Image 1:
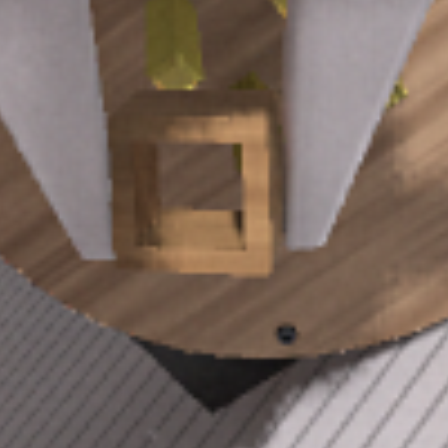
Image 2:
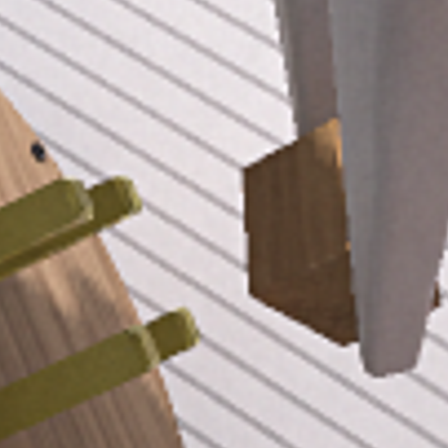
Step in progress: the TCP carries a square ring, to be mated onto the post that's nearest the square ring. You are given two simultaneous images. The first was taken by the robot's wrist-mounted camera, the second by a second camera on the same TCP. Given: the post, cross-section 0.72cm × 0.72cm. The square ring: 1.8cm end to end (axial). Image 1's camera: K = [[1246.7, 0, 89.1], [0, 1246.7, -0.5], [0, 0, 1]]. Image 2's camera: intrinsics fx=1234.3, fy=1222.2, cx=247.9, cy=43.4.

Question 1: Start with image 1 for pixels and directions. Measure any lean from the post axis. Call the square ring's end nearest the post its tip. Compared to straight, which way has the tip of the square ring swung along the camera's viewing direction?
Away from the camera

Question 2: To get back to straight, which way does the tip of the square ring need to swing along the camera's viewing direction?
Toward the camera

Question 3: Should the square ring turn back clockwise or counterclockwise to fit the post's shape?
counterclockwise

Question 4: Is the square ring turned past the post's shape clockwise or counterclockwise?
clockwise

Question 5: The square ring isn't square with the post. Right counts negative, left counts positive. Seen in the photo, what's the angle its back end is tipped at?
11°

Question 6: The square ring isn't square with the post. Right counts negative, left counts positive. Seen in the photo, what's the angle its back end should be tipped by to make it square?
-11°

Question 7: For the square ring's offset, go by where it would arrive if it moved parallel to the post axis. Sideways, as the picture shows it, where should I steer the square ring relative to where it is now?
Further left
